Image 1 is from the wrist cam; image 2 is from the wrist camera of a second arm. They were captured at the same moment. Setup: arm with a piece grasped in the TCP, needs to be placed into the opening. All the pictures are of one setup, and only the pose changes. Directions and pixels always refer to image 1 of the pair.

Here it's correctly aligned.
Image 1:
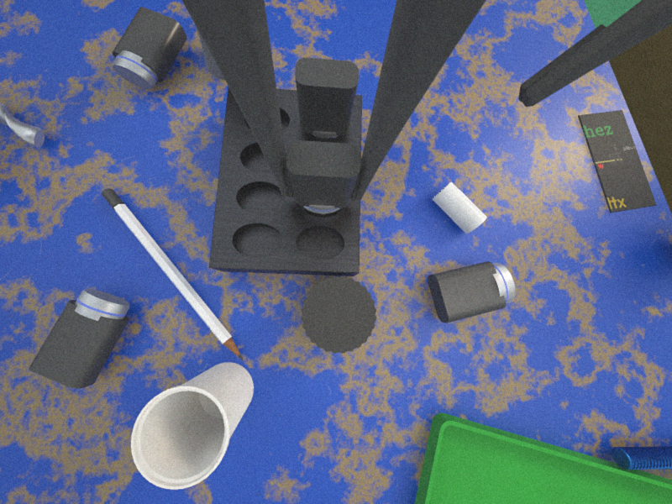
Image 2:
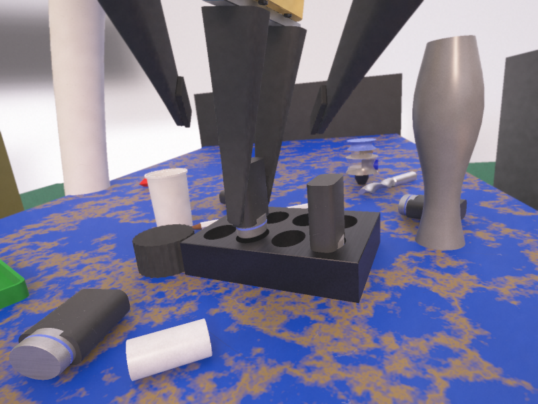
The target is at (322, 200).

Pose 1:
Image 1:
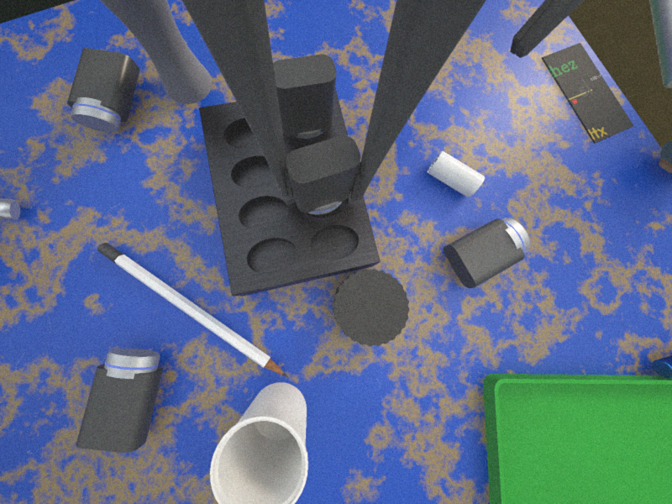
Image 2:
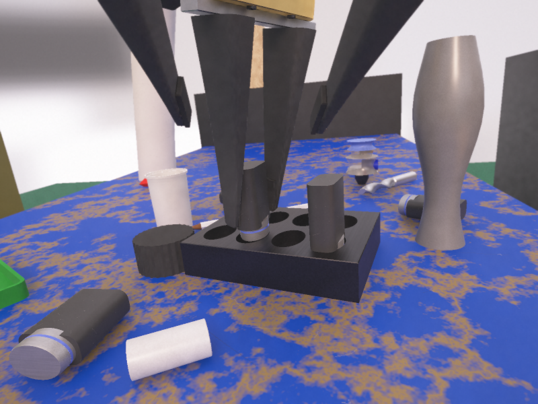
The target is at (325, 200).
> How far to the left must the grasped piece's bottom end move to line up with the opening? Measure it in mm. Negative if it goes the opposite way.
-1.9

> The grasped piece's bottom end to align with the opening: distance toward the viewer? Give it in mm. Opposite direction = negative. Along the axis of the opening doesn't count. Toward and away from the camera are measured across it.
+0.8

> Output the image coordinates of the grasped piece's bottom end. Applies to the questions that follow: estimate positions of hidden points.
(322, 199)

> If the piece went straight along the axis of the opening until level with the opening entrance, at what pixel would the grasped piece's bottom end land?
(322, 199)

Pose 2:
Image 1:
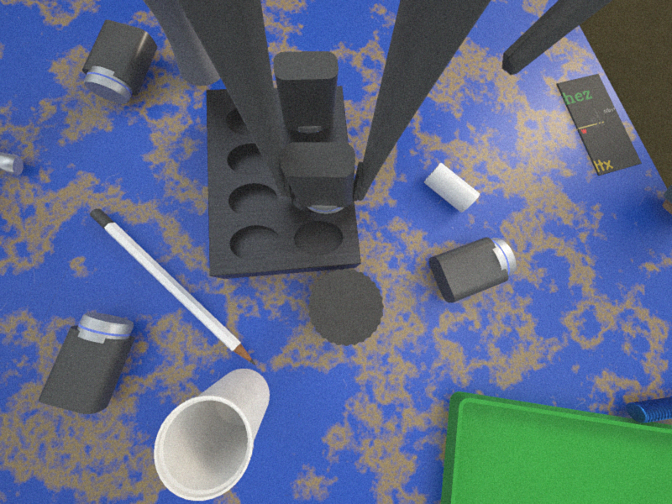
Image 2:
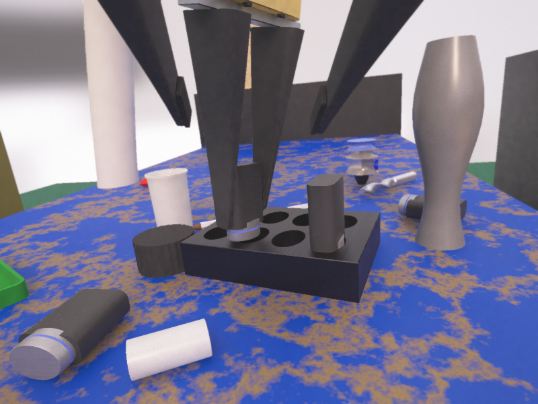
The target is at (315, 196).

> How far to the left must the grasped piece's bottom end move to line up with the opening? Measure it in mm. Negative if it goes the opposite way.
+6.7

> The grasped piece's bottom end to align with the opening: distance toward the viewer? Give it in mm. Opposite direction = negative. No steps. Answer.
-2.5

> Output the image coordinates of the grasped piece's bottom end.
(326, 199)

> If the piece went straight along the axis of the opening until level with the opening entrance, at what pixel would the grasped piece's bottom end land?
(325, 200)

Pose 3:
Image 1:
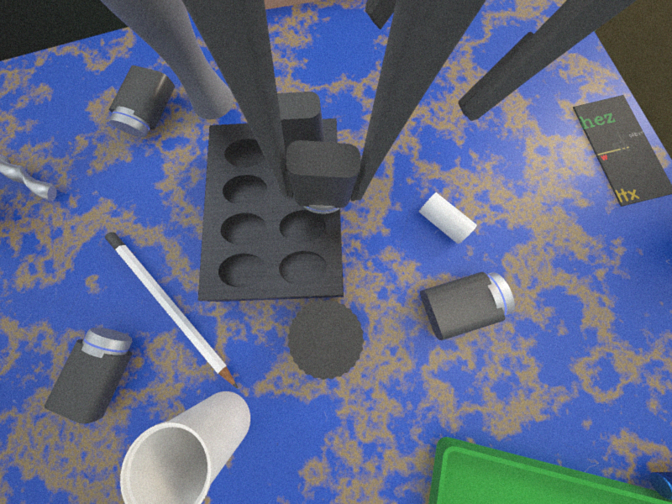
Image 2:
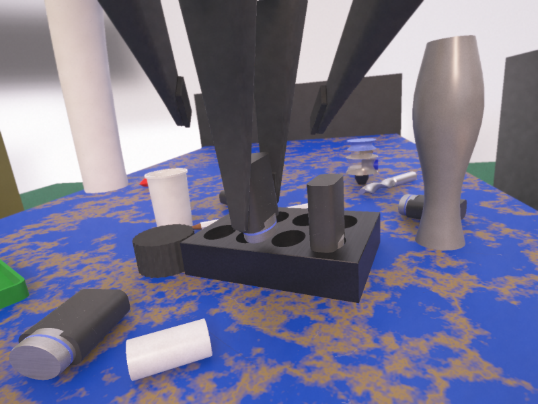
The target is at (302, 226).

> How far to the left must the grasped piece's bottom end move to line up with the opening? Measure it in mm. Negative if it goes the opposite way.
+17.3

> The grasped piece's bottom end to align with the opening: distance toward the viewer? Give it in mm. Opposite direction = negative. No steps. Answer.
+9.5

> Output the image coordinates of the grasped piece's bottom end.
(322, 199)

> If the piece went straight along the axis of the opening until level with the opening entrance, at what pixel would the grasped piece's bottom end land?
(323, 203)

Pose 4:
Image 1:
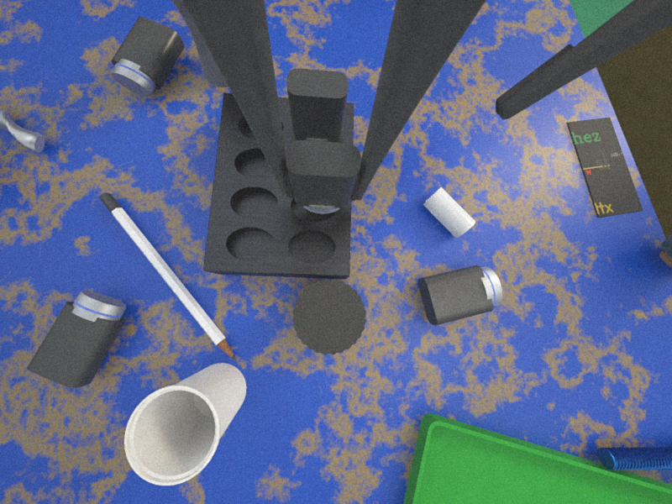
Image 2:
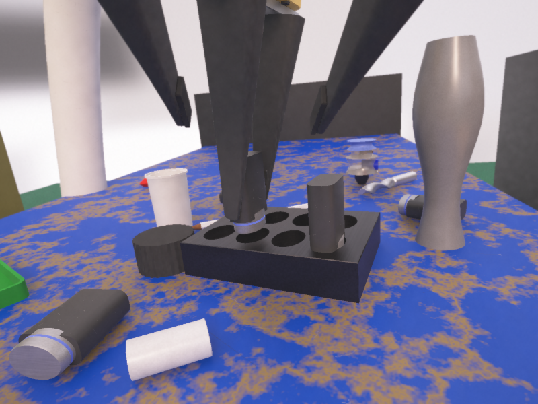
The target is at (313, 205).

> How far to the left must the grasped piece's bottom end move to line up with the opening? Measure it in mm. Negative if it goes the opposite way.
+5.1

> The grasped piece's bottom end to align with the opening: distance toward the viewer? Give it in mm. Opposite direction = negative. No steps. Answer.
+1.4

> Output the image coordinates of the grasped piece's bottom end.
(322, 199)

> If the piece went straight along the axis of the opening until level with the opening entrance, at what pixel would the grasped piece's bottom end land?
(321, 204)

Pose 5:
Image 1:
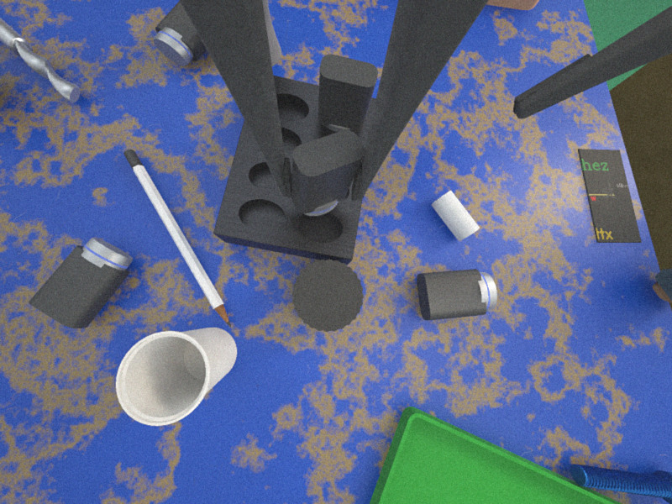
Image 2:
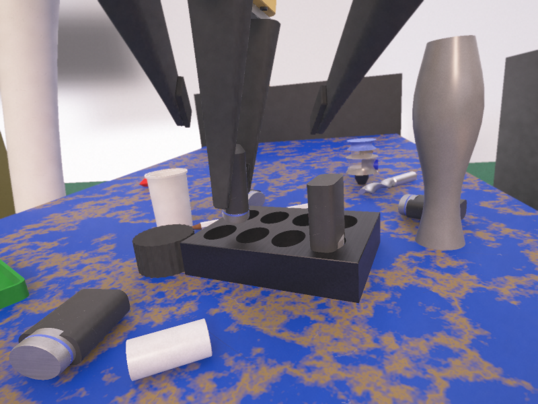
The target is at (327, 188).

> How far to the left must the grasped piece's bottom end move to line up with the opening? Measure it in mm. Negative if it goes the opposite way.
-5.4

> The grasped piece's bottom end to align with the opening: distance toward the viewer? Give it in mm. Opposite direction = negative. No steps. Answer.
-14.2

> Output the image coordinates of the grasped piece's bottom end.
(317, 201)

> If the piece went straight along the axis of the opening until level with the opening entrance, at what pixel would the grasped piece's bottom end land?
(317, 207)
